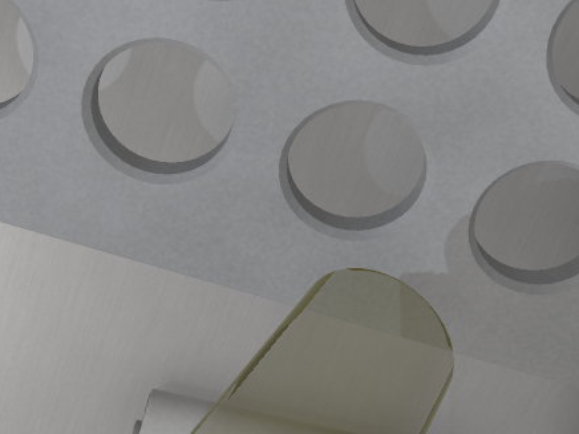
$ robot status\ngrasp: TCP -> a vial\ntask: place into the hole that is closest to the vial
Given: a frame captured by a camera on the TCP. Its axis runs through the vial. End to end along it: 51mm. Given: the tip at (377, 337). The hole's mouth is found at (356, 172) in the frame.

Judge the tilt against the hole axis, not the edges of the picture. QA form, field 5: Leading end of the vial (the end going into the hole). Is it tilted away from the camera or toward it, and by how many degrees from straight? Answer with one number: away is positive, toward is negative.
2.8°

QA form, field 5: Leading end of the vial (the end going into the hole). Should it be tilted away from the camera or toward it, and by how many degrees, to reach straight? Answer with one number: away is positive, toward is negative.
-2.8°

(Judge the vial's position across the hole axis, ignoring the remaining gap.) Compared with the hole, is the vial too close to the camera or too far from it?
Too far

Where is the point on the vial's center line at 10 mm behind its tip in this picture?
(340, 394)

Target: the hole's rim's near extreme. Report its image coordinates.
(352, 107)

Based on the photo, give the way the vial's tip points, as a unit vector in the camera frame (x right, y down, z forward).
[0.43, -0.27, 0.86]

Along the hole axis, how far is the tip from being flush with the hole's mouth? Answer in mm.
37 mm

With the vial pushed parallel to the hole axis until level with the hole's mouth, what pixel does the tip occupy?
(364, 178)

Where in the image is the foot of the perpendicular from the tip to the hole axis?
(366, 329)
